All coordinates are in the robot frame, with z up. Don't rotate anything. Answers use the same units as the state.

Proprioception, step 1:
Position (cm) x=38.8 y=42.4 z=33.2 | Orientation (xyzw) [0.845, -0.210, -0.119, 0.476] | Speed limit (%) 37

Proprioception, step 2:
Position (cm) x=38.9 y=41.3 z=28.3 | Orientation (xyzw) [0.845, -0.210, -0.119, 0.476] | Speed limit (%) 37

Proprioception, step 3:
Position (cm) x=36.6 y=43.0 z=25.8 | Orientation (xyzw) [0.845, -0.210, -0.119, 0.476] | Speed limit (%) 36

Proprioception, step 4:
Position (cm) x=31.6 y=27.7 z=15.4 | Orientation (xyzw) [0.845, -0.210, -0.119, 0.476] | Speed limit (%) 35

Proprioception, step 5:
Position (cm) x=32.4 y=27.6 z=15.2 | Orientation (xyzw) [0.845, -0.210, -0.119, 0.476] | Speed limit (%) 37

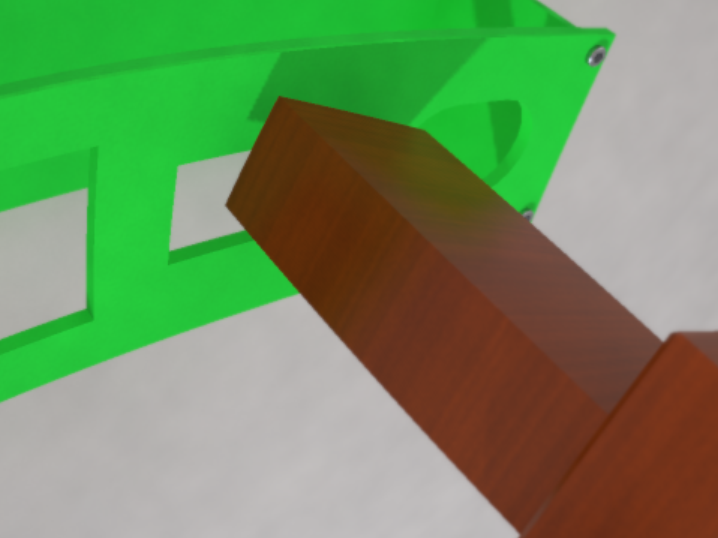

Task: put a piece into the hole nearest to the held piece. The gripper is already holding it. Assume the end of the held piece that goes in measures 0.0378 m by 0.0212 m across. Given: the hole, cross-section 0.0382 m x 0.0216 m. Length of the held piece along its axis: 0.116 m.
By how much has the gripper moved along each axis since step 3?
x=-4.2 y=-15.4 z=-10.6

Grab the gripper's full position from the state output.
x=32.4 y=27.6 z=15.2

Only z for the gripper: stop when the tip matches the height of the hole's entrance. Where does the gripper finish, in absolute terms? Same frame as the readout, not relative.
x=32.4 y=27.6 z=14.3

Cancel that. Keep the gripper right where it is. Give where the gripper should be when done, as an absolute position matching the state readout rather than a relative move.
x=32.4 y=27.6 z=15.2

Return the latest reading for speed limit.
37%
